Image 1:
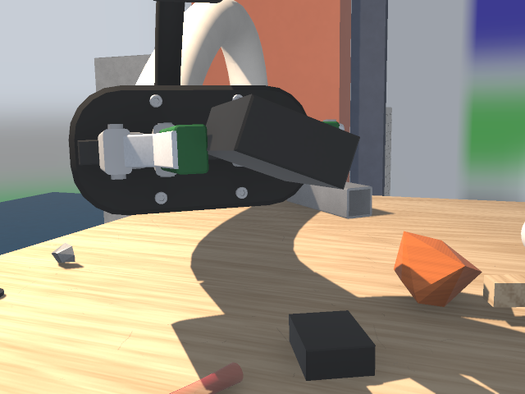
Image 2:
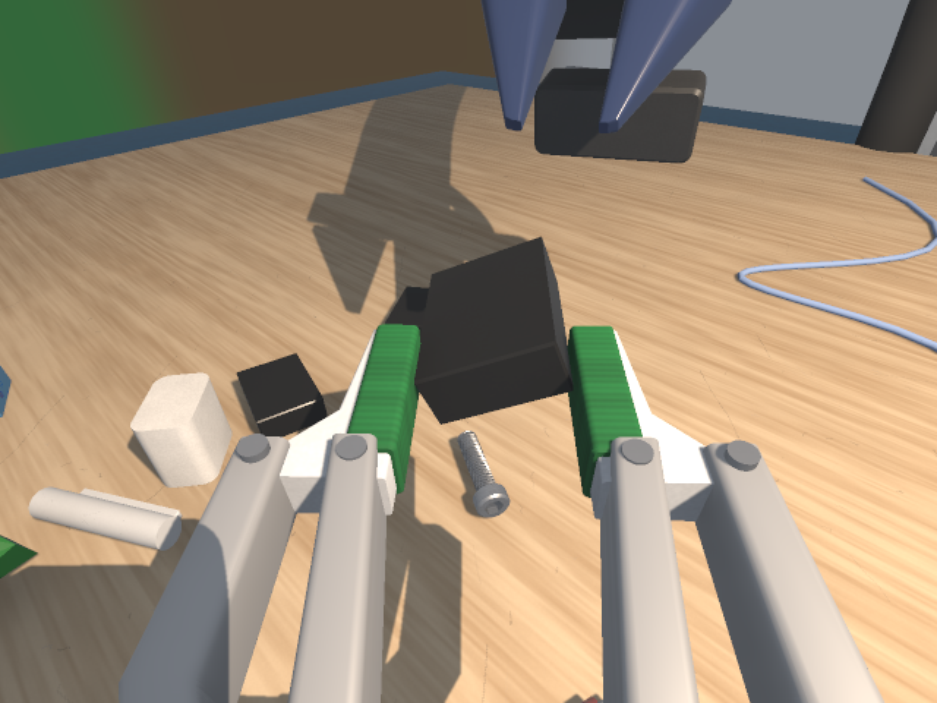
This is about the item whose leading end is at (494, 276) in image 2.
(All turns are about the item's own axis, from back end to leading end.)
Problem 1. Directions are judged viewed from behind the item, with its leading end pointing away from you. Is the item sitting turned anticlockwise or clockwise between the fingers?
Anticlockwise
